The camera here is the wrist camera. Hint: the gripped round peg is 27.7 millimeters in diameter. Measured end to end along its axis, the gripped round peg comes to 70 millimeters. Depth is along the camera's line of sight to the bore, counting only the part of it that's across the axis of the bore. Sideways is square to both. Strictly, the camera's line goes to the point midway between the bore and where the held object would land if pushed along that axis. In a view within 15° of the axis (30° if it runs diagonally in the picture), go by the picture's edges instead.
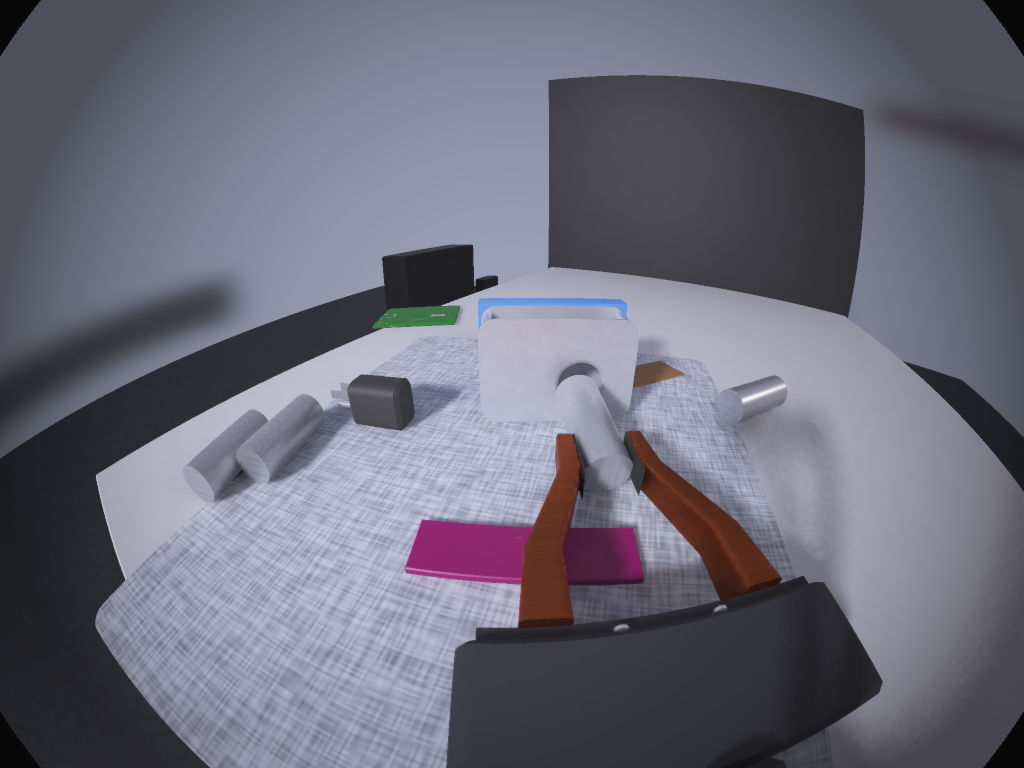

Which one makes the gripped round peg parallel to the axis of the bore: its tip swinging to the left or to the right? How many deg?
0 degrees
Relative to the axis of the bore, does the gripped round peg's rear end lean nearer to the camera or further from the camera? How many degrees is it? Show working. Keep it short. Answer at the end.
Tip at (576, 392)
50 mm back along its center line: (597, 446)
If it were straight, that would be at (592, 435)
The difference has a component of 13.6 px further from the camera
At about 1.48 px/mm, that's 13.6 / 1.48 = 9.2 mm
Its rear end leans asin(9.2 / 50) = 11° that way, so its tip points nearer to the camera
Final answer: 11 degrees further
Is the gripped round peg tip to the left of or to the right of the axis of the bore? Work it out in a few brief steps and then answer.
Tip at (576, 392), bore at (580, 384)
Gap along the axis ≈ 12.5 mm
Pushed straight in, it lands at (573, 384)
Its miss has a component of 6.7 px to the left
Scale that way ≈ 1.48 px/mm
Offset = 6.7 / 1.48 = 4.5 mm
Final answer: left
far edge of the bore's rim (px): (587, 402)
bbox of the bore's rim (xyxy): [557, 363, 602, 404]
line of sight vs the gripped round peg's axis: 39 degrees
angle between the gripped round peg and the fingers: 11 degrees
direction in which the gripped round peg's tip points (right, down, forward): [-0.10, -0.57, 0.82]
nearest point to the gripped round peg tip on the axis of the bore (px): (583, 392)
